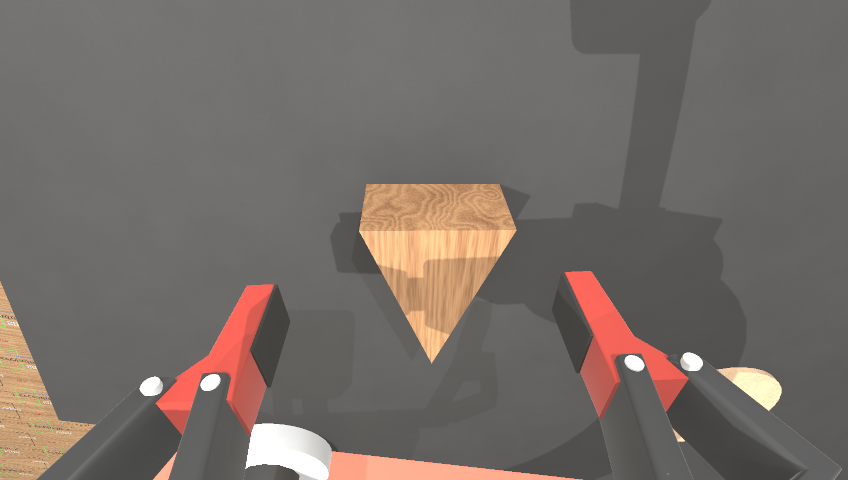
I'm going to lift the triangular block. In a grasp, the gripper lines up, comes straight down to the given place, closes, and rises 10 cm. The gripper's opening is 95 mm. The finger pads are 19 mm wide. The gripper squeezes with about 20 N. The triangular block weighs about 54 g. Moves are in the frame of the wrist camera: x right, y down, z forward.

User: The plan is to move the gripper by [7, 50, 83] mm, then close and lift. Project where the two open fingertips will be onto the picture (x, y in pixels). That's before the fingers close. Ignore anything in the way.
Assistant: [349, 368] and [518, 361]

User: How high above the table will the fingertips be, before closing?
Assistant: 25 mm

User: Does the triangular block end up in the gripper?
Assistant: No.
